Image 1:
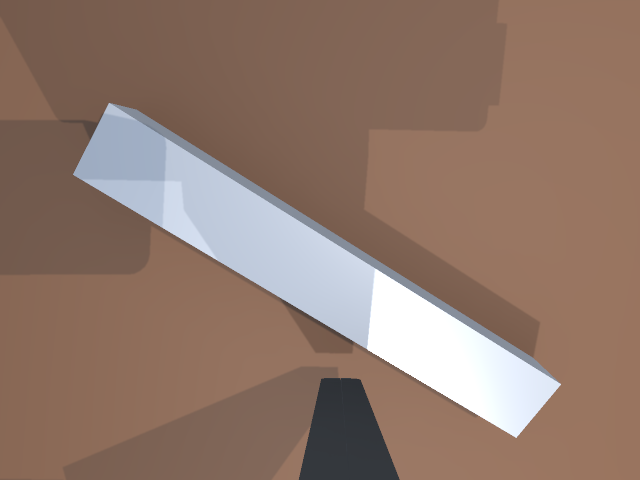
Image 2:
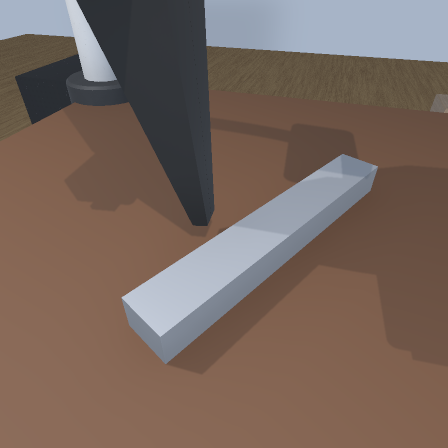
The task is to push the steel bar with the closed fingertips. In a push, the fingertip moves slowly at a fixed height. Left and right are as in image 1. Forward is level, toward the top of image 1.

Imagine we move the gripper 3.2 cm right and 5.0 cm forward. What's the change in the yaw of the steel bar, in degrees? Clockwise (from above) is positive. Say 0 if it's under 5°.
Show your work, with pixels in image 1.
The push goes from (340, 385) to (429, 259).
In image 1, it goes mostly up.
The center of mass is at (330, 277).
The push's line passes right of the center of mass.
Pushing up, right of the center of mass, turns it counterclockwise.
Answer: -27
